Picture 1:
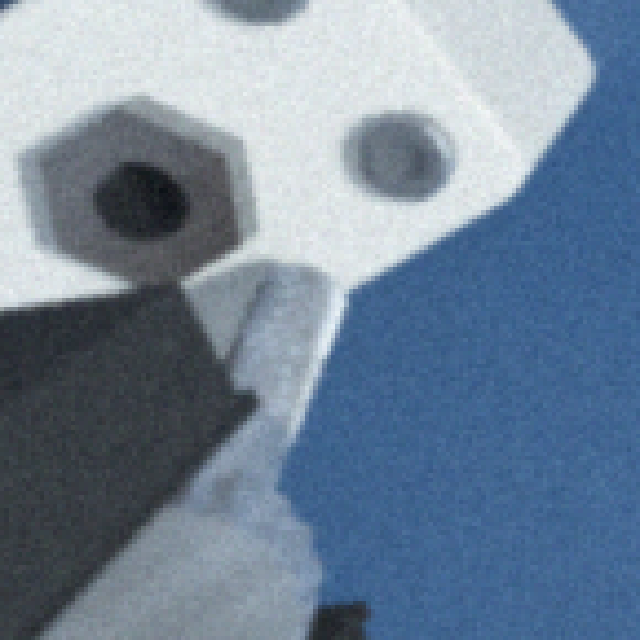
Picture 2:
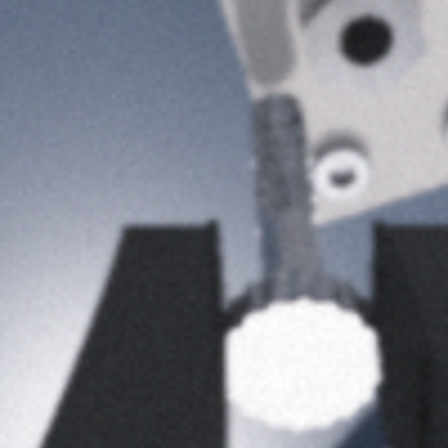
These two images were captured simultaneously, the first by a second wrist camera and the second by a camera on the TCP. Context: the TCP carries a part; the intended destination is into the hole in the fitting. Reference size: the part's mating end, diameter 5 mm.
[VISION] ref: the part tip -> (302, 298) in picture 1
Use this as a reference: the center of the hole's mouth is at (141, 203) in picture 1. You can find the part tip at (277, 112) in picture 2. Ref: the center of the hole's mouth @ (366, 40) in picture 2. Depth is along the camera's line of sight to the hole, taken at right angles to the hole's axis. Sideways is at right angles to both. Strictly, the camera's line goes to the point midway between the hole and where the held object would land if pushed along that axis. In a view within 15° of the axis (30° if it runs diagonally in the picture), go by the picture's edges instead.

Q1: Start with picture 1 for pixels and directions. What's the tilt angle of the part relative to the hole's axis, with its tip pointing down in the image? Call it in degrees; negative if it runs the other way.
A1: -4
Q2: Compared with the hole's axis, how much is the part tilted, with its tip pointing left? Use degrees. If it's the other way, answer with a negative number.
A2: 6
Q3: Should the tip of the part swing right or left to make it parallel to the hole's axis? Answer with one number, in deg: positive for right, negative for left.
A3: 6
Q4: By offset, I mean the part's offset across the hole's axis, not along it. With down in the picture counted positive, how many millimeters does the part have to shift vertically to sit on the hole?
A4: -6.5 mm
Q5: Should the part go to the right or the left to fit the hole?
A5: It should go to the left.
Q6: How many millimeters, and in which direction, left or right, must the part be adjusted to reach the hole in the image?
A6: 7.9 mm, left
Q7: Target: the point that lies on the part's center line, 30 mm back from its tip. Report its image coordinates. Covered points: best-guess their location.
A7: (185, 559)
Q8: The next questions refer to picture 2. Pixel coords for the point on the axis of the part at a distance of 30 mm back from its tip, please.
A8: (297, 324)
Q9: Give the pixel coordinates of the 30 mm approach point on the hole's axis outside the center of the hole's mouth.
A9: (441, 210)
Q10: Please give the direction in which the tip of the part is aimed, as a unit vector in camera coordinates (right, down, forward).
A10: [0.00, -0.52, 0.85]
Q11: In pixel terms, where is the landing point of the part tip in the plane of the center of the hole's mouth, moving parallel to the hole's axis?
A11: (276, 110)
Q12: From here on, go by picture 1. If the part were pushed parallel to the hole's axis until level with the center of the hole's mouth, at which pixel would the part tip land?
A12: (304, 295)
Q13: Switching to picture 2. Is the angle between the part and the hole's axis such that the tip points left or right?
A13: right
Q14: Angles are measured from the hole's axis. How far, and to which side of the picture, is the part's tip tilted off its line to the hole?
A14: 7° to the right
